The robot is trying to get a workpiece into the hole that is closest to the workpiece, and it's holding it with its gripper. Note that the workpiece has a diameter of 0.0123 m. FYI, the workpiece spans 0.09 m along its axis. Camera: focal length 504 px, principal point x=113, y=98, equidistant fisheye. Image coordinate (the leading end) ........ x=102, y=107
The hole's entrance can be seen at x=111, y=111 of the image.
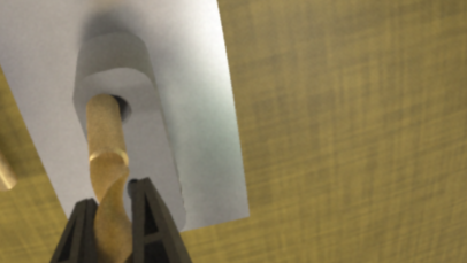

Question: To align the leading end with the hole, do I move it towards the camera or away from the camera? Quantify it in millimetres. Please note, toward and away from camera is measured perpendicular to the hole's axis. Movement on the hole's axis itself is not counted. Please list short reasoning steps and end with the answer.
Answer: Leading end at x=102, y=107, hole at x=111, y=111
Gap along the axis ≈ 0.7 mm
Pushed straight in, it lands at x=102, y=106
Its miss has a component of 5.5 px towards the camera
Scale that way ≈ 2.2 px/mm
Offset = 5.5 / 2.2 = 2.5 mm
So: away, 2.5 mm
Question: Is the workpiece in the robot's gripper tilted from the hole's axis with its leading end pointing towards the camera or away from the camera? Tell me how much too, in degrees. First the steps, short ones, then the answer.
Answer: If it were straight, the workpiece would be seen about 32° from end-on
It's seen about 27° from end-on
Its back end leans 32 - 27 = 5° towards the camera, so its leading end points away from the camera
So: away, 5°
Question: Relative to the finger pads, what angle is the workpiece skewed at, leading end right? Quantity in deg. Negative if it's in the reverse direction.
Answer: -8
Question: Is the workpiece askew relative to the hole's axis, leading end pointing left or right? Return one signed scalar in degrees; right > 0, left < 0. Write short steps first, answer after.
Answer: Leading end at x=102, y=107
50 mm back along its center line: x=111, y=182
If it were straight, that would be at x=101, y=196
The difference has a component of 10.0 px right
At about 3.38 px/mm, that's 10.0 / 3.38 = 3.0 mm
Its back end leans asin(3.0 / 50) = 3° that way, so its leading end points left
So: -3
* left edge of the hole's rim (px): x=93, y=111
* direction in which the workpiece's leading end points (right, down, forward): [-0.07, -0.43, 0.90]
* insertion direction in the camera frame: [-0.01, -0.52, 0.85]
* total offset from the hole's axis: 4.3 mm
